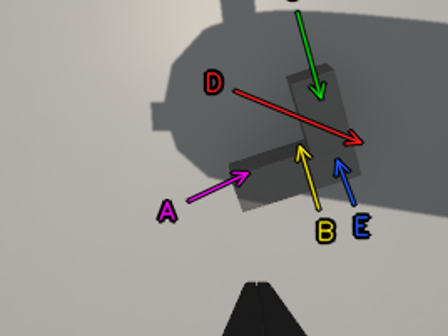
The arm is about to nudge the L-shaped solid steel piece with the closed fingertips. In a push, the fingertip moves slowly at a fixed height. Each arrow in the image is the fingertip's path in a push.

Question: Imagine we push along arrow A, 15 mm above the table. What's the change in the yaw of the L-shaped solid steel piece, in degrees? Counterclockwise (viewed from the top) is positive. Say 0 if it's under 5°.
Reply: 0
